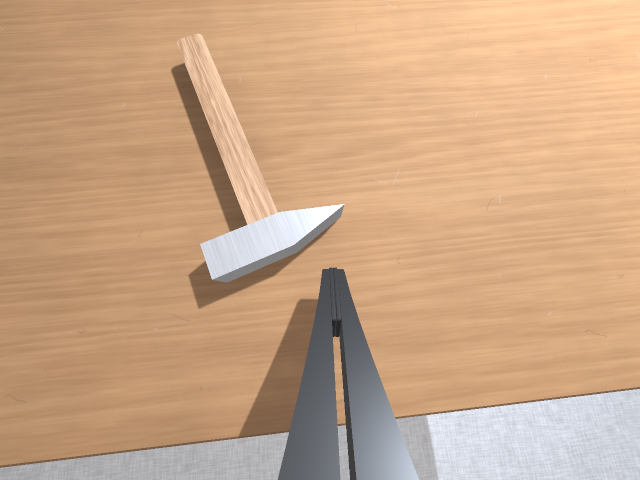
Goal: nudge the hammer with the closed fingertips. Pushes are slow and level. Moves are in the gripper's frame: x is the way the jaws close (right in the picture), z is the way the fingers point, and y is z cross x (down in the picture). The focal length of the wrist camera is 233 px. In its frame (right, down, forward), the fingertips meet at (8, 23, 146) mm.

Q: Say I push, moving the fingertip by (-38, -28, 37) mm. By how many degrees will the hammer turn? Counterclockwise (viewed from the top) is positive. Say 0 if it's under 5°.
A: 35

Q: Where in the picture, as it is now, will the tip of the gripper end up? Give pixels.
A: (275, 205)

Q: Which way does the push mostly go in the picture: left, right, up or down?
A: up

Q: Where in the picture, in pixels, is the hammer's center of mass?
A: (262, 227)

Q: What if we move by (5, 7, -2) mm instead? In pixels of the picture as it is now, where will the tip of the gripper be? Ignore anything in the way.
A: (339, 286)

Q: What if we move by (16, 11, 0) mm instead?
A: (356, 288)

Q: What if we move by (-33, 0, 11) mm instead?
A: (281, 263)

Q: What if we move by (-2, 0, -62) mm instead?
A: (334, 388)
